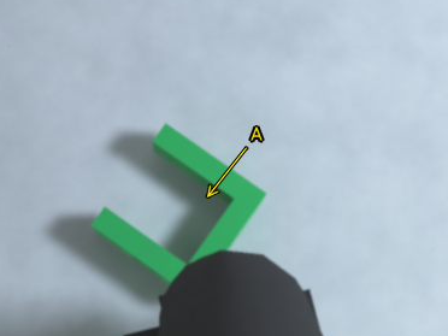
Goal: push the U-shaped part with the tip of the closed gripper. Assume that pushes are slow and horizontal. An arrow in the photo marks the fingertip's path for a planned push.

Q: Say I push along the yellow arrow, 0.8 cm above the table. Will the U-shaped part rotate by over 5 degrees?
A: No
